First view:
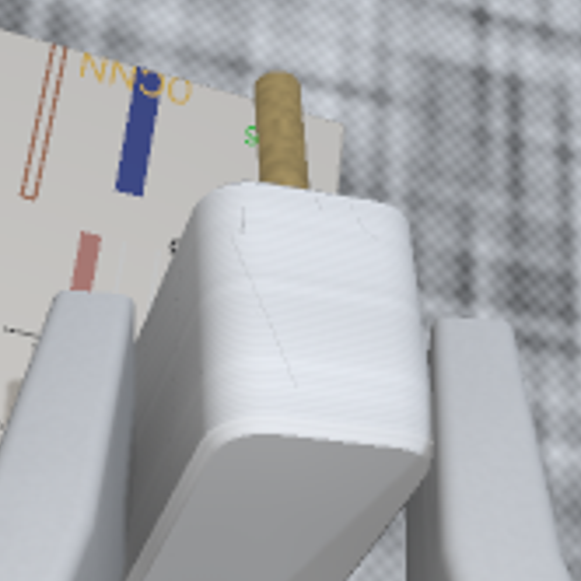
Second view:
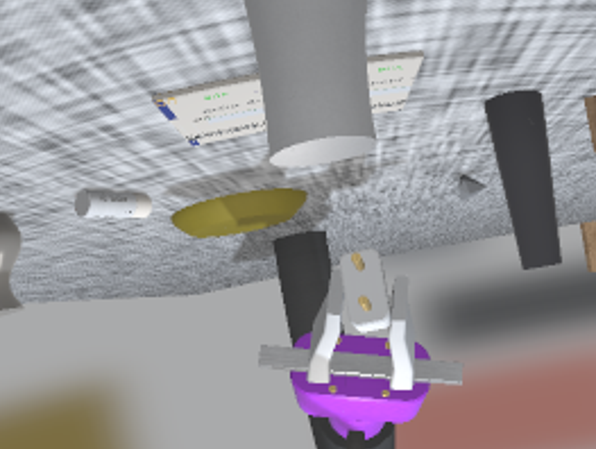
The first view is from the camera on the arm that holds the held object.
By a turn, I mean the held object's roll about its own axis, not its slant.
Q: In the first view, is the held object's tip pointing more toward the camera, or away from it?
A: Away
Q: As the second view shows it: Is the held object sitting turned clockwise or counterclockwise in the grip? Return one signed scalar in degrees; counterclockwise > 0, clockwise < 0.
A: 16
